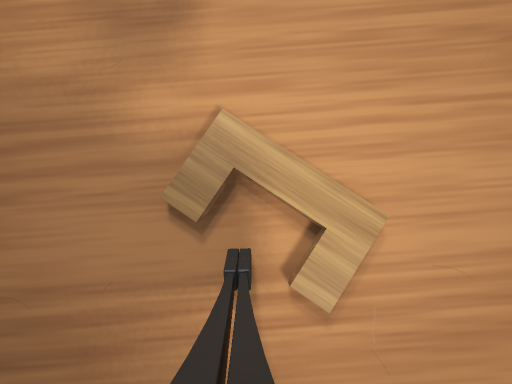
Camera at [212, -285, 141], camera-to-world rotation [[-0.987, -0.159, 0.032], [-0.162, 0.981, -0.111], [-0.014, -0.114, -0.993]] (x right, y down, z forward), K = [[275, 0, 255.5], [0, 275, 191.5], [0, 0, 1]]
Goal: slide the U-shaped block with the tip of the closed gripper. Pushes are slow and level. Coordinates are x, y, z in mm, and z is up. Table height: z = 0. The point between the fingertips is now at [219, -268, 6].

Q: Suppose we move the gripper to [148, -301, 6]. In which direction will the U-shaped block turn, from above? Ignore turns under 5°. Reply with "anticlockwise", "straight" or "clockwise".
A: anticlockwise

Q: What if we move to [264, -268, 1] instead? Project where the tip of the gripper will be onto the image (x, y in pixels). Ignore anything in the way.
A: [151, 241]

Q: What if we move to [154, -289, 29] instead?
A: [406, 238]
